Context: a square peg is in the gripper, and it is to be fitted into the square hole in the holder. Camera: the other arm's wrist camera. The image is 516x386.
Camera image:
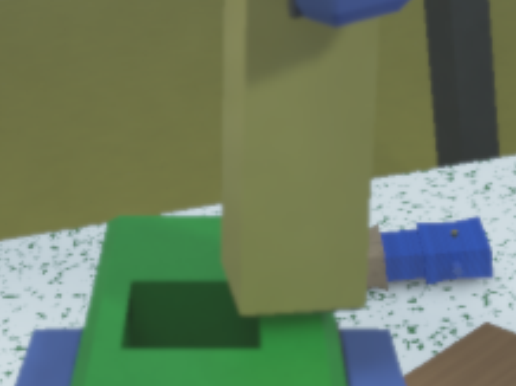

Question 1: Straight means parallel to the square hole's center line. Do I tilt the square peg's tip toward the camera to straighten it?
No.
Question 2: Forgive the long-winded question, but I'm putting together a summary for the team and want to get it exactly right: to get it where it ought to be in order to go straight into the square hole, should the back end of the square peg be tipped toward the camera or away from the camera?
Toward
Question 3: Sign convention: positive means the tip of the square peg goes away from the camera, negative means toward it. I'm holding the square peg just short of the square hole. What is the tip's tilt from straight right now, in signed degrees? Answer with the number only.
-3
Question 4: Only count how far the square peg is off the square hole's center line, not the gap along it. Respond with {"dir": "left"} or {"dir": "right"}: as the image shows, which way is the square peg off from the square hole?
{"dir": "right"}
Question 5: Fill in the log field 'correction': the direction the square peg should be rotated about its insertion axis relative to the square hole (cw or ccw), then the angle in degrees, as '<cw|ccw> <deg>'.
cw 9
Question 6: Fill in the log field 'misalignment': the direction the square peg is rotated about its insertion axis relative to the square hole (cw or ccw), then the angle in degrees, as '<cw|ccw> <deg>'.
ccw 9
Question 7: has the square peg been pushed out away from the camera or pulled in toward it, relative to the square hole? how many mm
pushed out away from the camera, 2.0 mm
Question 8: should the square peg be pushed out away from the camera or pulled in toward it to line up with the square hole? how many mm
pulled in toward the camera, 2.0 mm
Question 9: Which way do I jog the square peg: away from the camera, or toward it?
toward
